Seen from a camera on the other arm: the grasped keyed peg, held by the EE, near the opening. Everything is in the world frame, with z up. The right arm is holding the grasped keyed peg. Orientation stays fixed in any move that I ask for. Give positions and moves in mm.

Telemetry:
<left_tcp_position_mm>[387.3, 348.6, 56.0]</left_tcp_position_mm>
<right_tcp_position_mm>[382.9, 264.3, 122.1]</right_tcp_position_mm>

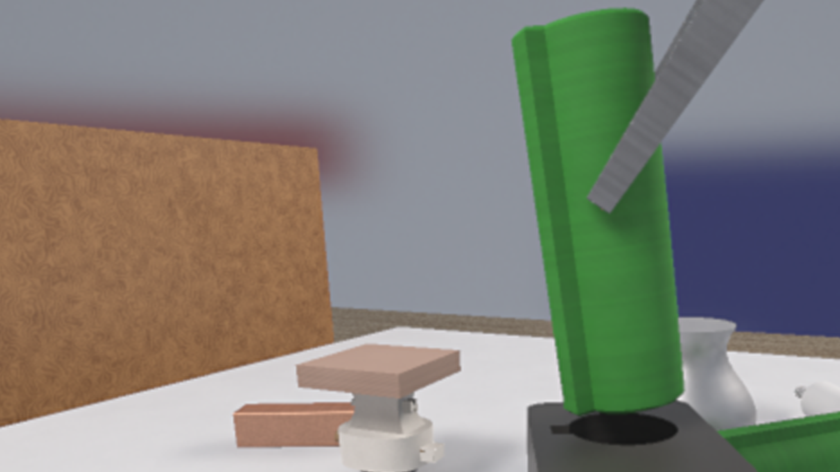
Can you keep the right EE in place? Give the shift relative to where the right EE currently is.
[0.0, 0.0, 0.0]
